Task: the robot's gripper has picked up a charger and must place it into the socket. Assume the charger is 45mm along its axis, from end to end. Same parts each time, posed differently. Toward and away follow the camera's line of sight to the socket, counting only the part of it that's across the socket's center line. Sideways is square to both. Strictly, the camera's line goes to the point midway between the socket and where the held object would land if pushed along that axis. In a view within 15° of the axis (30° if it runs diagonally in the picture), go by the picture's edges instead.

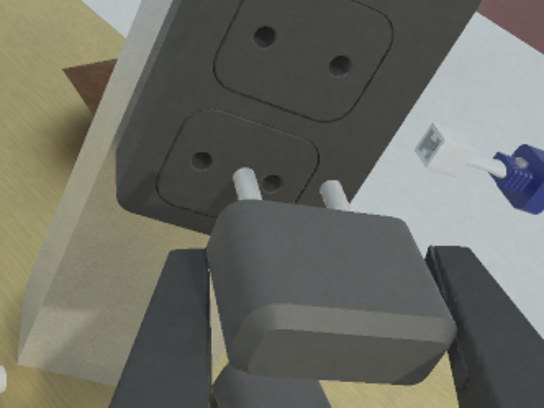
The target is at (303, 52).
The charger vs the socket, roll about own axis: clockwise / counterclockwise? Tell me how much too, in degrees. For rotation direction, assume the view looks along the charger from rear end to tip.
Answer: Counterclockwise, 9°
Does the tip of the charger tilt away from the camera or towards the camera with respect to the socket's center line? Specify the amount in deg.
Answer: Towards, 7°
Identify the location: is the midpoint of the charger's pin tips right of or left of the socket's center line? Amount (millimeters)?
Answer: Left, 13.1 mm
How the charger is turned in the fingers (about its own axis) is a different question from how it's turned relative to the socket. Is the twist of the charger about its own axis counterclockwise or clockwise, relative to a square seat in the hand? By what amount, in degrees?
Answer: Clockwise, 16°
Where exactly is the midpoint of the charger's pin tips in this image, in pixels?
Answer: (287, 180)
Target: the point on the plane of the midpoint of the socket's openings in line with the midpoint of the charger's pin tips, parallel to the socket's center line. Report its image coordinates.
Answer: (264, 115)

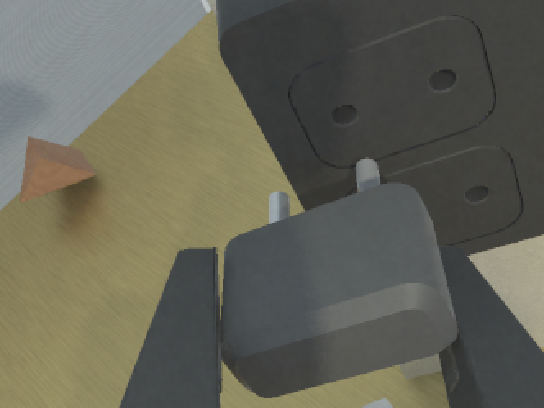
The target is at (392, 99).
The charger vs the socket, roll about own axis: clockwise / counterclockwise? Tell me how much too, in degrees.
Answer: Counterclockwise, 4°
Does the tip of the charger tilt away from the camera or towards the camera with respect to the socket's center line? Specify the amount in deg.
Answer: Away, 7°
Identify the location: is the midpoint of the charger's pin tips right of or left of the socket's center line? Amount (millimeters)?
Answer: Left, 16.8 mm
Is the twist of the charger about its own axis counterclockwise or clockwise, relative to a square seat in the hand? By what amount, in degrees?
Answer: Counterclockwise, 29°
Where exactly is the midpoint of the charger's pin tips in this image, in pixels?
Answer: (321, 182)
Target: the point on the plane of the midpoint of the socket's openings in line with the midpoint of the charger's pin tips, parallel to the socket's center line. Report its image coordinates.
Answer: (319, 168)

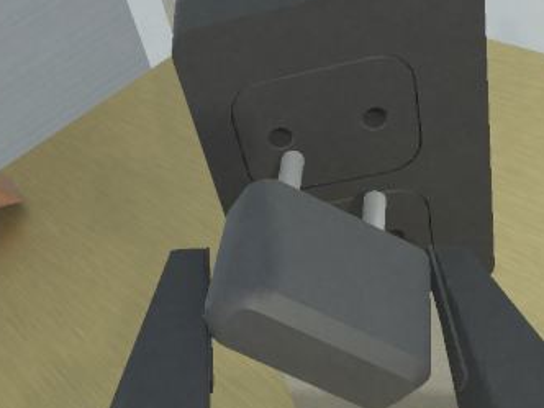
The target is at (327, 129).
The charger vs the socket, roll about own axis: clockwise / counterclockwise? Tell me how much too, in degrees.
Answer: Clockwise, 40°
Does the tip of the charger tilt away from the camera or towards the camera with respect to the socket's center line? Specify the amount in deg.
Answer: Towards, 1°
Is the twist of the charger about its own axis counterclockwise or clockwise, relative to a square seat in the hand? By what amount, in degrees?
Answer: Clockwise, 25°
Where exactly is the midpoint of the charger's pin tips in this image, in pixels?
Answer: (334, 177)
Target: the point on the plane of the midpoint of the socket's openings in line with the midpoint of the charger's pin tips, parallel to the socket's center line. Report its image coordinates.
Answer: (331, 161)

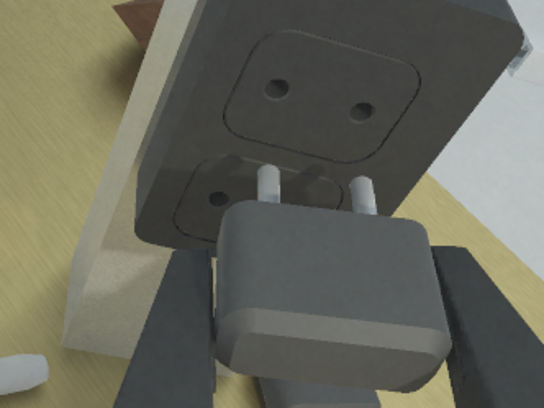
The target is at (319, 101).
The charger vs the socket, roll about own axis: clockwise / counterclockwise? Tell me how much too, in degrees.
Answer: Counterclockwise, 12°
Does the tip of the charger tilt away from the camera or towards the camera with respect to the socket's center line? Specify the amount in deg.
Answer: Away, 3°
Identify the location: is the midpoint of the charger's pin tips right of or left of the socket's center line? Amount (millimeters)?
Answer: Left, 3.6 mm
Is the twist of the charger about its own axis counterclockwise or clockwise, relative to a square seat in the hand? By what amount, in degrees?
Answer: Clockwise, 7°
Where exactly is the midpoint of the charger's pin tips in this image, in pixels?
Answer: (314, 176)
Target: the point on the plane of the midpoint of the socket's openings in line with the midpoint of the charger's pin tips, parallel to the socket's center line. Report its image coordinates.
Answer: (308, 137)

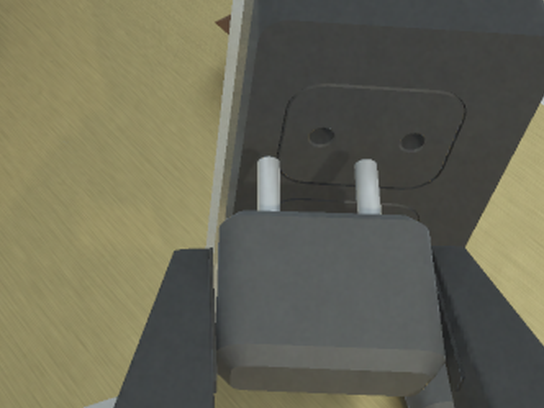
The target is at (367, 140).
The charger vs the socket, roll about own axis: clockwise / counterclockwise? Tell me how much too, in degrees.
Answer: Counterclockwise, 3°
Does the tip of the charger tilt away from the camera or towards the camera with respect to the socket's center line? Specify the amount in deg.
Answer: Towards, 8°
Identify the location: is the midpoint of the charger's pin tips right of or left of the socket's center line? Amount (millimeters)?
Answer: Left, 10.5 mm
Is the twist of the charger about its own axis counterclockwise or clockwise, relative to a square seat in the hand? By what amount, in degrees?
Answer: 0°
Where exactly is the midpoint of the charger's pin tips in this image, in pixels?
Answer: (316, 162)
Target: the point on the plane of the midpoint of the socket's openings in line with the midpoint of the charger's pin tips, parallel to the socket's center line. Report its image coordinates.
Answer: (313, 129)

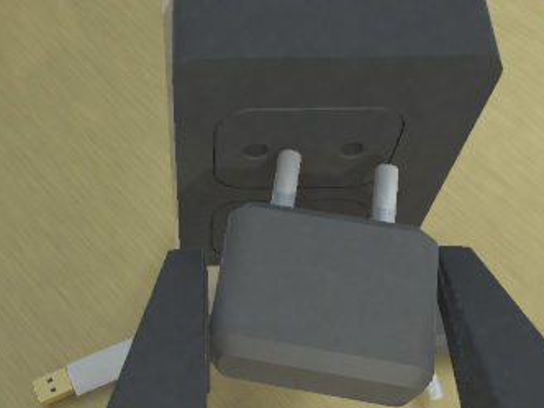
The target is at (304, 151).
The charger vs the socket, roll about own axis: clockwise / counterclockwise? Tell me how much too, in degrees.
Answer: 0°
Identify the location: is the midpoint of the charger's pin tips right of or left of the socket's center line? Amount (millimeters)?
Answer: Right, 6.4 mm
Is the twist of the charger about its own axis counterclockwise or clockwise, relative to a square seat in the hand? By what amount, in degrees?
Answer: 0°
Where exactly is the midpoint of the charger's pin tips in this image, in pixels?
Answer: (338, 161)
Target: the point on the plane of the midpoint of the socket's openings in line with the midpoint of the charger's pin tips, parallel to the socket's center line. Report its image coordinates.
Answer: (337, 151)

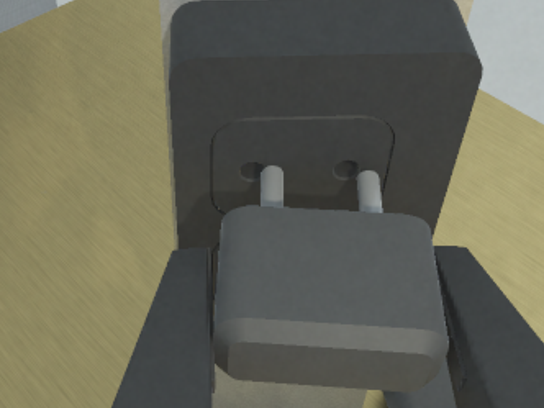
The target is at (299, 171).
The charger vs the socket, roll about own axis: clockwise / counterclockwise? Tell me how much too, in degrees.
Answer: Clockwise, 1°
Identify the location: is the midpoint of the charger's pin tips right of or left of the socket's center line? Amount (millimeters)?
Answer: Right, 3.9 mm
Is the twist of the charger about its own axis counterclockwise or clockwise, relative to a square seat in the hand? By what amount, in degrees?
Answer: 0°
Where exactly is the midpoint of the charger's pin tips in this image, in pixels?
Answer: (319, 174)
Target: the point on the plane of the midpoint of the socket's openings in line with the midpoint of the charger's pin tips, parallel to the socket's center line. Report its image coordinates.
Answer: (319, 170)

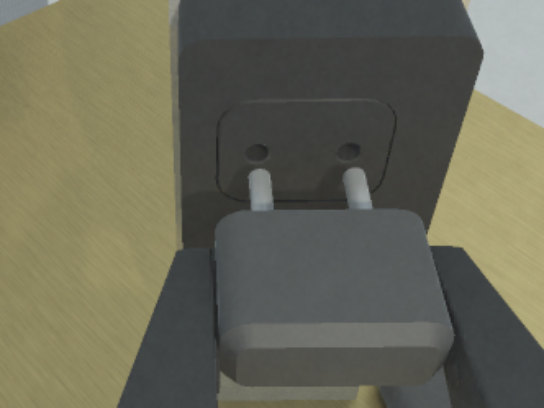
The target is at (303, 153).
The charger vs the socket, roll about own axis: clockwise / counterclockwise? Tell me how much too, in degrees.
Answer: 0°
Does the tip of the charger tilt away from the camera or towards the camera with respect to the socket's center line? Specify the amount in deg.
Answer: 0°
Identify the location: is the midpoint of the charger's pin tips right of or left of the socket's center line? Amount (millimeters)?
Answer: 0.0 mm
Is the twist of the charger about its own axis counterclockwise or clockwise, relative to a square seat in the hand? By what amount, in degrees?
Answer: 0°
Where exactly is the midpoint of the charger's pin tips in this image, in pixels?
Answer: (306, 174)
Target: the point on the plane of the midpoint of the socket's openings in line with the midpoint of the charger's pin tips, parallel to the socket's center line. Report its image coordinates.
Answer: (303, 153)
